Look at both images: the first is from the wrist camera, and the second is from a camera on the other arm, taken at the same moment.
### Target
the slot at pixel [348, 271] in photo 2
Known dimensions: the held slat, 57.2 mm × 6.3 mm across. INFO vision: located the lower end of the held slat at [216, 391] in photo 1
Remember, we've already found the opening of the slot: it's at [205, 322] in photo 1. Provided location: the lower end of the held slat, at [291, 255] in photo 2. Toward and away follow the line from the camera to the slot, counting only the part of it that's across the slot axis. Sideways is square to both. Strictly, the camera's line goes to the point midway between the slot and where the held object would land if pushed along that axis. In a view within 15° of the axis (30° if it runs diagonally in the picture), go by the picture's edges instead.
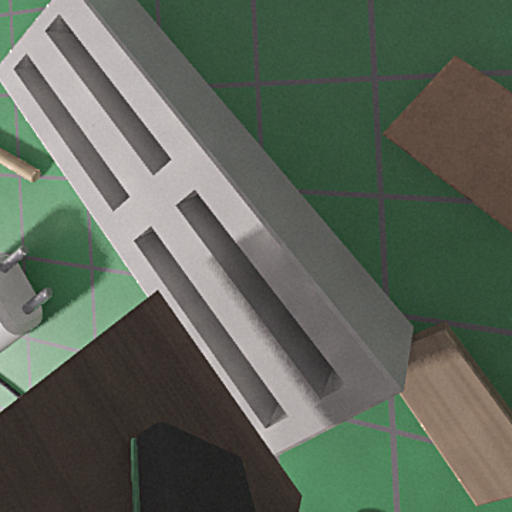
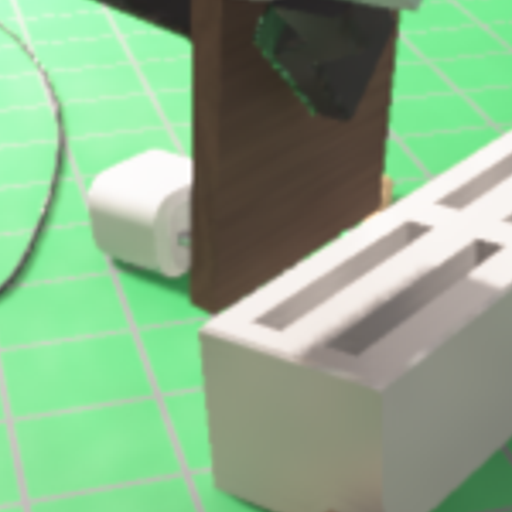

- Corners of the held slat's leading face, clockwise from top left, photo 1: [142, 301], [158, 289], [302, 495], [281, 506]
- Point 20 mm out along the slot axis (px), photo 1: [175, 353]
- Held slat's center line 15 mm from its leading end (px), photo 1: [200, 419]
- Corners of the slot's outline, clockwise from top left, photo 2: [249, 321], [407, 219], [436, 227], [281, 332]
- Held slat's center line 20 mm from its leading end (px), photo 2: [296, 166]
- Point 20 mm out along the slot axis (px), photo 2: [346, 183]
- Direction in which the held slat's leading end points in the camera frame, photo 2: [-0.10, 0.75, 0.65]
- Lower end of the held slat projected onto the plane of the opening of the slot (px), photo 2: [293, 292]
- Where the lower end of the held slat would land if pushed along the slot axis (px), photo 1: [227, 376]

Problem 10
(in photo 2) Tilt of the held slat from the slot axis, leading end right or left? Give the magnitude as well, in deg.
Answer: 6 deg left

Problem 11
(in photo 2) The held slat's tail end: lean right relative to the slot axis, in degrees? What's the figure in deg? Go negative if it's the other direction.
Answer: 6

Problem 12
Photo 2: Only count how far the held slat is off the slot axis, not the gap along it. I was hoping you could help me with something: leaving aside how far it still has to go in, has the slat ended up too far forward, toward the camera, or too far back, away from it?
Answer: forward

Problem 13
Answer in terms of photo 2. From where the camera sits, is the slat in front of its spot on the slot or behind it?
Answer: in front

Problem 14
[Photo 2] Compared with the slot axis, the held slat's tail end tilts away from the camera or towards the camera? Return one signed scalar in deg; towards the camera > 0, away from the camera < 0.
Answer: 5

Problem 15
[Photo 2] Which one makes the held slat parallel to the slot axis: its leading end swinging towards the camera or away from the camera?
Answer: Towards

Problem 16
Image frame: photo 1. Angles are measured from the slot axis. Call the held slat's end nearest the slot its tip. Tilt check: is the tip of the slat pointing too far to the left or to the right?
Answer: left
